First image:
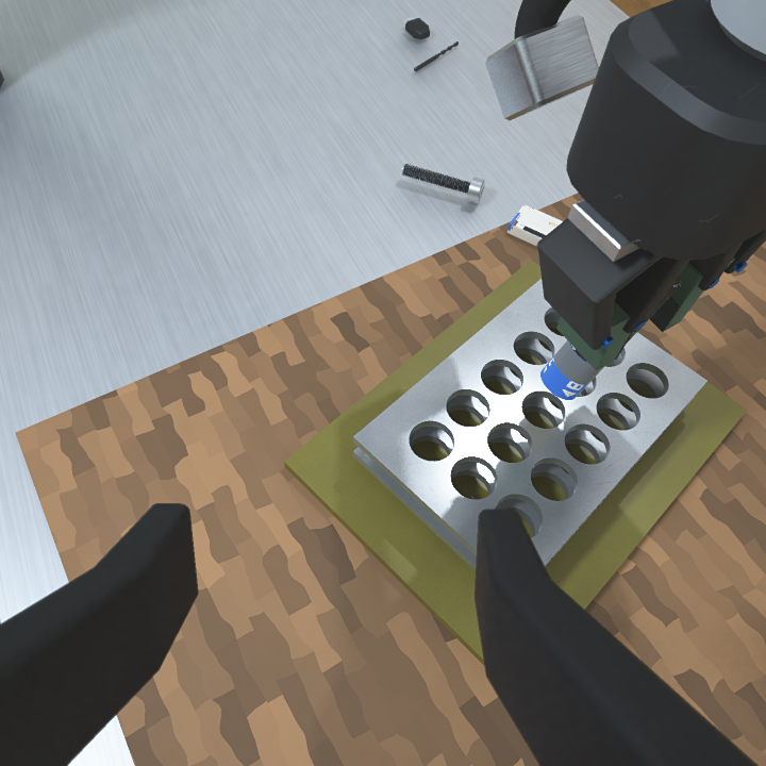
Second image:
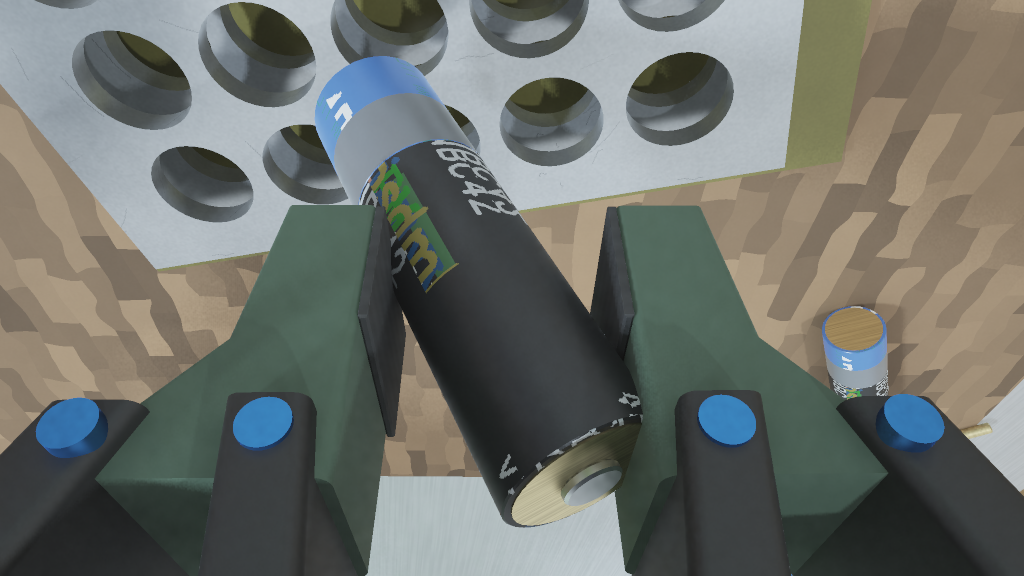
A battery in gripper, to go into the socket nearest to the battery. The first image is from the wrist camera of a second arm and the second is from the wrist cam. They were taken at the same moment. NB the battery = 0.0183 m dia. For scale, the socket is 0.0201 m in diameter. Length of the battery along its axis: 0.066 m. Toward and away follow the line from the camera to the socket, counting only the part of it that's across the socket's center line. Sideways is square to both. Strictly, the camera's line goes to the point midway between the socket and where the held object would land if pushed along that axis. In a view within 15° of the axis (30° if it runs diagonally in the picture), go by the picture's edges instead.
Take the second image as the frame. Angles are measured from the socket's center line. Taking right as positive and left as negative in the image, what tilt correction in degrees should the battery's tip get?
24°

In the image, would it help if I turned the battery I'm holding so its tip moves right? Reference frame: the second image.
Yes

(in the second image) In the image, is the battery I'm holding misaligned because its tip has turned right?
No

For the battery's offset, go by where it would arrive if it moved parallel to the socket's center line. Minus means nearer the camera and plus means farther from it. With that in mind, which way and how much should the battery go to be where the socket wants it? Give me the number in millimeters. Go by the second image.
-1.1 mm

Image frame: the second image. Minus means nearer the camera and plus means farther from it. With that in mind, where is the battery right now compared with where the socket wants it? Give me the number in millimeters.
+1.1 mm
